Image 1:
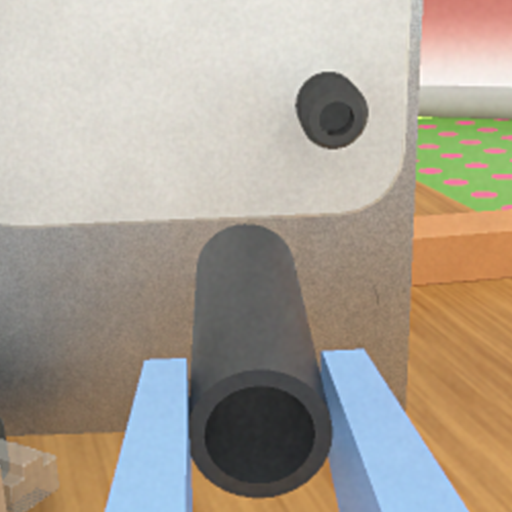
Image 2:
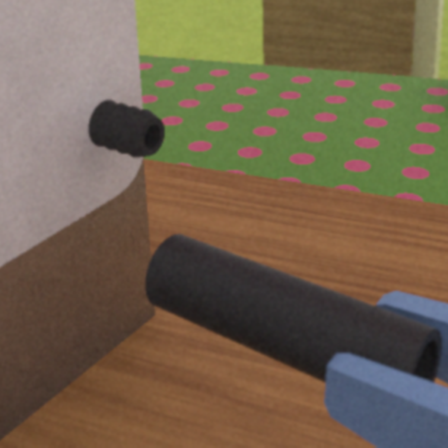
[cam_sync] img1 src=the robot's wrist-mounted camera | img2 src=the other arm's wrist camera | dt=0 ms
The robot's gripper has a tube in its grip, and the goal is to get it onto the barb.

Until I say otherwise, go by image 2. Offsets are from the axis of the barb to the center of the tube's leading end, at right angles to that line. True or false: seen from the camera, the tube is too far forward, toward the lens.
True
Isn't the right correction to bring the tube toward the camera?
No
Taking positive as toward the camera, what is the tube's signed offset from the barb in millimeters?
+0.9 mm
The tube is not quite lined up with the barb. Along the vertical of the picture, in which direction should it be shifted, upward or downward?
Upward
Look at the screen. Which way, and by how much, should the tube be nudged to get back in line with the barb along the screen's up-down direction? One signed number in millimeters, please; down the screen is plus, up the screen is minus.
-24.9 mm
